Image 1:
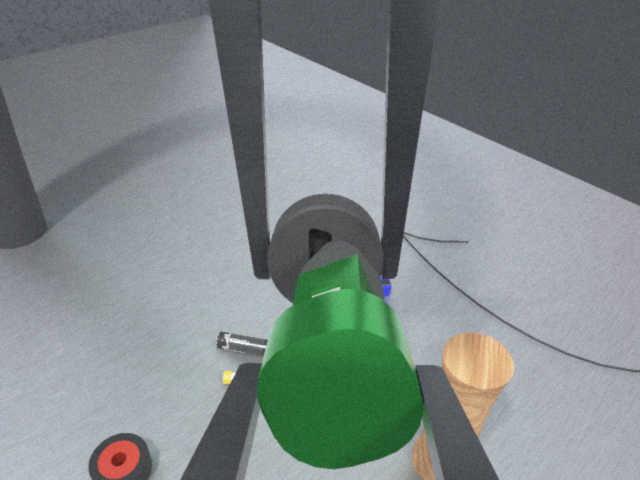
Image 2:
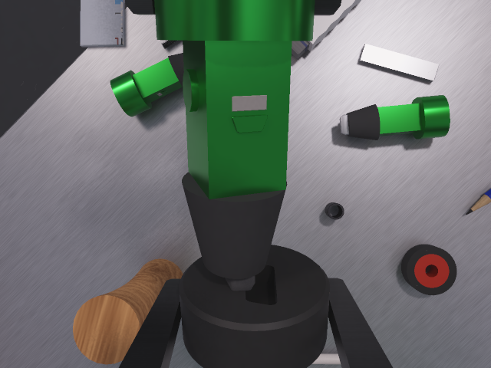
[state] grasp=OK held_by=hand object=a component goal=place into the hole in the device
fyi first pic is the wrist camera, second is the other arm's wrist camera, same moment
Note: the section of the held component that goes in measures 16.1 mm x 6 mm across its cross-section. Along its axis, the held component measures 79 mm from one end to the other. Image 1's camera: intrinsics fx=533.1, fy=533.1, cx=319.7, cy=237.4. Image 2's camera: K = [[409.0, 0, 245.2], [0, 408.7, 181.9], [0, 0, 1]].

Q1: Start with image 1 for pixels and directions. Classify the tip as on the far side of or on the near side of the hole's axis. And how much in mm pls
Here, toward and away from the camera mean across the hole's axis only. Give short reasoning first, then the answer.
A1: Image 1: tip at (340, 260), hole at (320, 253)
Image 2: tip at (234, 277), hole at (260, 283)
Let g be the gap along the axis, d the offset away from image 1's camera, and s the offset to the right in image 1
s ≈ 6.9 mm
In image 1 it looks 2.0 mm out along the axis: 0.35 g + 0.93 d - 0.05 s = 2.0
In image 2 it looks 1.5 mm out along the axis: 0.83 g + 0.55 d - 0.01 s = 1.5
Solving: g = 0.3 mm, d = 2.4 mm
So: 2.4 mm to the far side

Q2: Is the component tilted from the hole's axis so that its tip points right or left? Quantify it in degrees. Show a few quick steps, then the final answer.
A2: Tip at (340, 260)
50 mm back along its center line: (340, 332)
If it were straight, that would be at (344, 332)
The difference has a component of 3.8 px left
At about 3.91 px/mm, that's 3.8 / 3.91 = 1.0 mm
Its back end leans asin(1.0 / 50) = 1° that way, so its tip points right
So: 1° right

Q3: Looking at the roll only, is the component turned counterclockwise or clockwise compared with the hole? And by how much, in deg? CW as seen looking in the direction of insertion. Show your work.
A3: Across its tip, its midline runs from (333, 262) to (347, 258)
Matched to the hole, that would run from (333, 260) to (347, 260)
So it's rolled about 21° counterclockwise
So: 21° counterclockwise

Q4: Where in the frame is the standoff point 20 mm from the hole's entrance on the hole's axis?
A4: (319, 276)

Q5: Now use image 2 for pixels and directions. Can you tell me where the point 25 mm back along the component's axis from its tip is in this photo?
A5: (234, 190)

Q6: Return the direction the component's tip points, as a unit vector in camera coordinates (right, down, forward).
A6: [-0.01, 0.94, 0.33]

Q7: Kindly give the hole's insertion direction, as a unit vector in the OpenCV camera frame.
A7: [0.01, 0.94, 0.34]

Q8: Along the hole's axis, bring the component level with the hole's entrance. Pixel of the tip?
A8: (234, 278)

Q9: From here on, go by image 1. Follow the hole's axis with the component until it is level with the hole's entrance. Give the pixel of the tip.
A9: (340, 260)
